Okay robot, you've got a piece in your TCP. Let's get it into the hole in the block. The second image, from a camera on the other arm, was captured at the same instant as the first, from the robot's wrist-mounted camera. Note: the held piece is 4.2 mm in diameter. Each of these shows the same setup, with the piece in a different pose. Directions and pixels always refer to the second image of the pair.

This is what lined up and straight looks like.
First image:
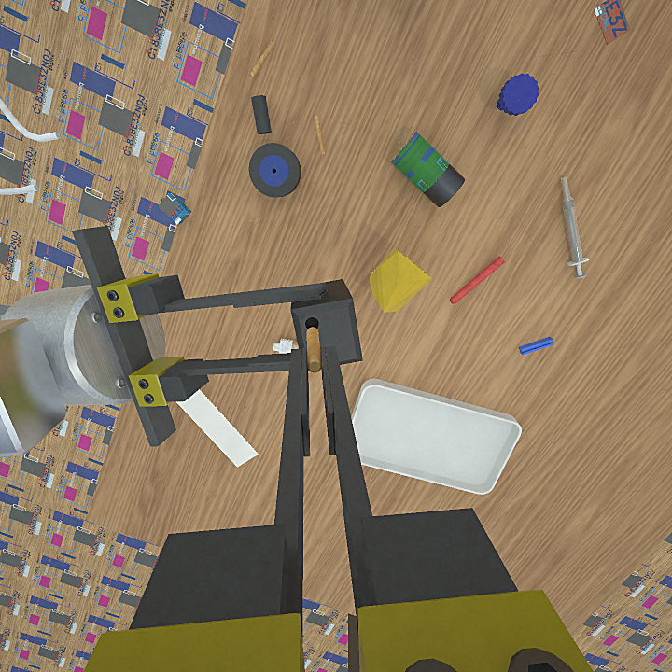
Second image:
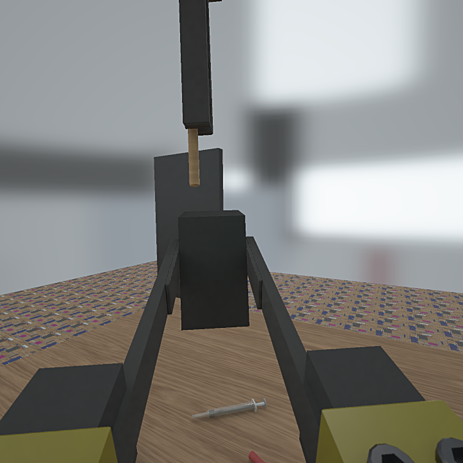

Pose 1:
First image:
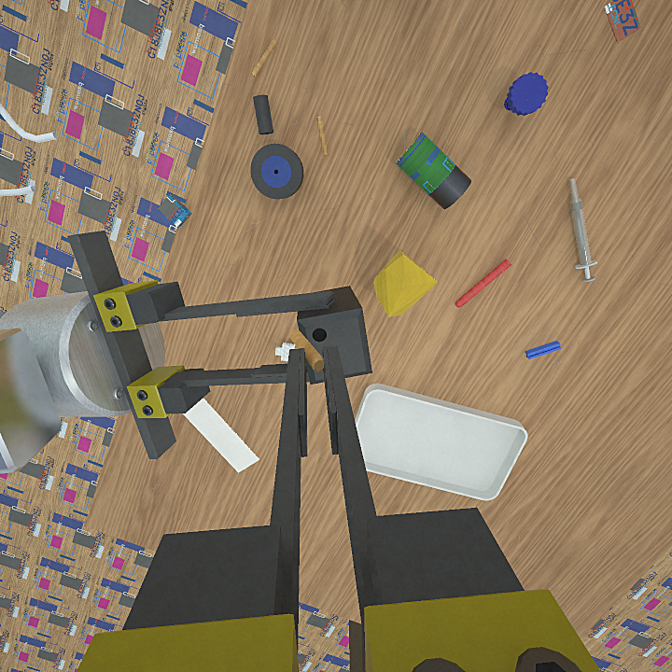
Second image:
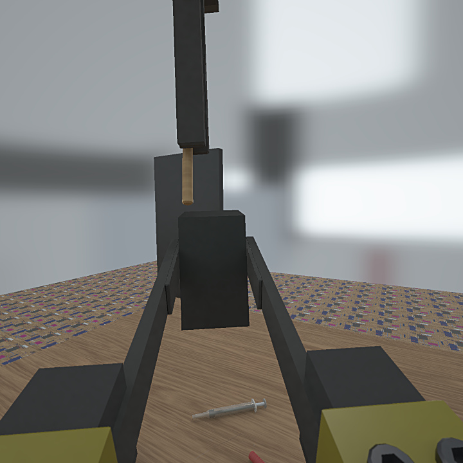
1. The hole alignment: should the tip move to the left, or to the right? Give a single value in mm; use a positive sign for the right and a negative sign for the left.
3.0
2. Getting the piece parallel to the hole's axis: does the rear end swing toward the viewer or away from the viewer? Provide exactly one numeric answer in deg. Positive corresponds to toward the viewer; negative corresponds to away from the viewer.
13
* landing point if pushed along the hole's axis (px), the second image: (187, 210)

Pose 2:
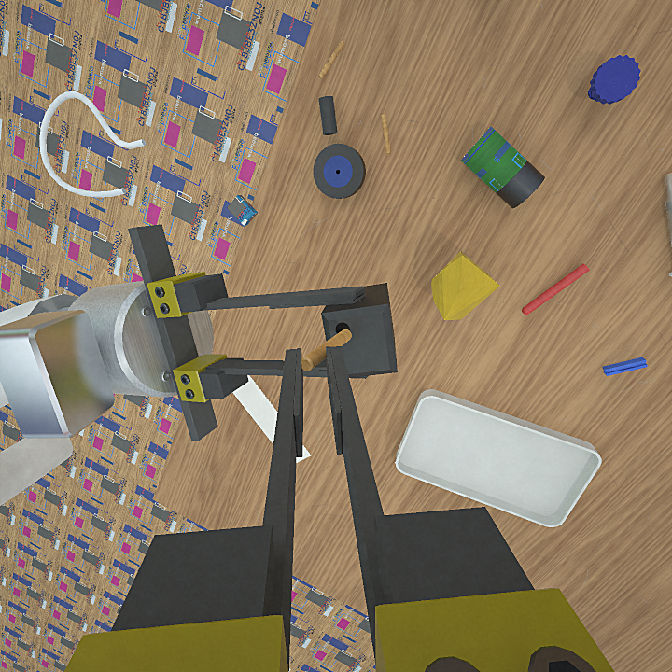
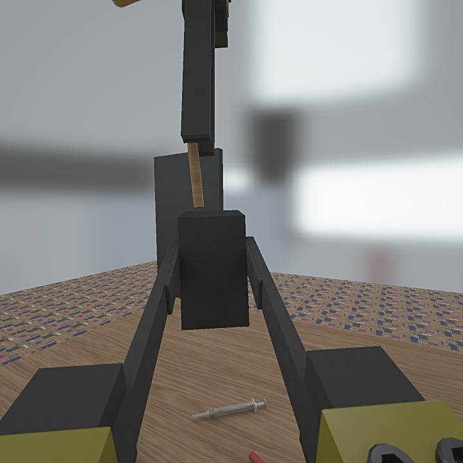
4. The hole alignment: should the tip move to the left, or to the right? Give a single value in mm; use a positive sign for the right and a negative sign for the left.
-1.5
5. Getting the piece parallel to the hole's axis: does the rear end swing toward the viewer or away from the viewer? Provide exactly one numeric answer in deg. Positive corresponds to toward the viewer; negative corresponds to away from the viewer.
-15
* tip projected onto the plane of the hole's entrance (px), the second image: (199, 212)

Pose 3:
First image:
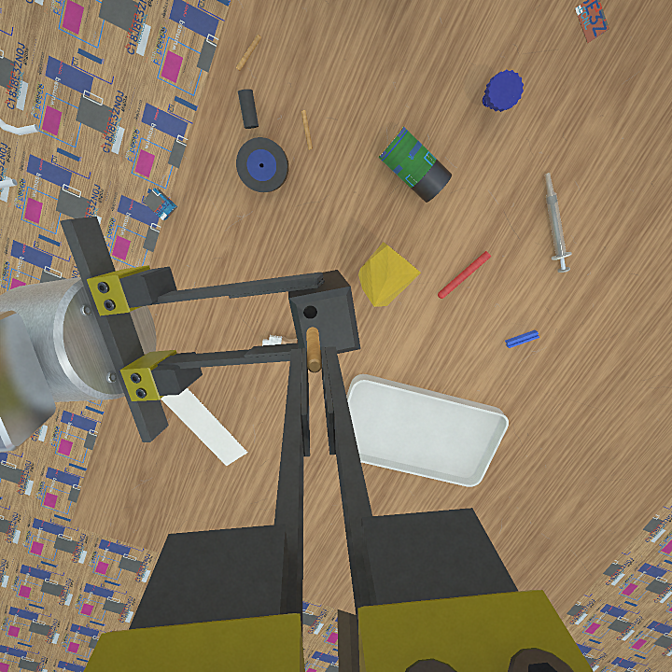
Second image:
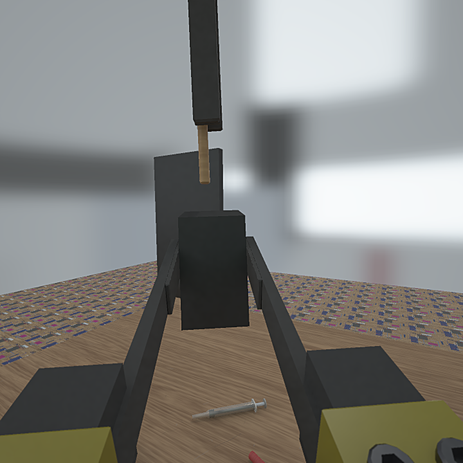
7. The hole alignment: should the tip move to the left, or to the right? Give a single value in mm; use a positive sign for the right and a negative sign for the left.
-4.3
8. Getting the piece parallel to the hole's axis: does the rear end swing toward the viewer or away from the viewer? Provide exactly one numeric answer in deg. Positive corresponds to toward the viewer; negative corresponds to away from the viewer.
-2
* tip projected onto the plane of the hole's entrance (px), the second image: (205, 211)

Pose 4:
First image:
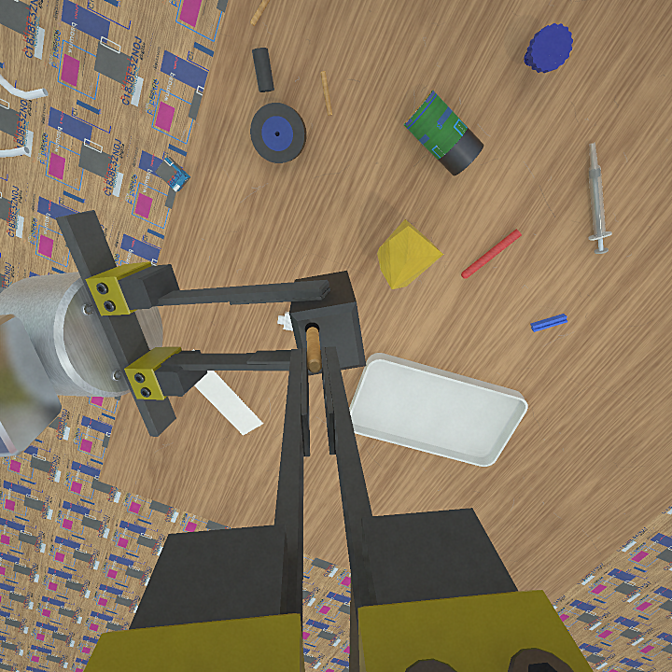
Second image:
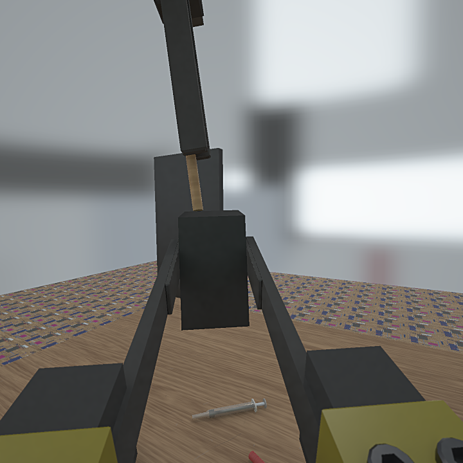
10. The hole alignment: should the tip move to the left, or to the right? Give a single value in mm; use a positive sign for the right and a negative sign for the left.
-1.1
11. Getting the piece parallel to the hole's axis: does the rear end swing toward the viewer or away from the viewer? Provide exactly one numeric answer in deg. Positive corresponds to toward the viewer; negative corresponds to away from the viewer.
3
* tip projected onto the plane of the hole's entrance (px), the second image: (198, 212)
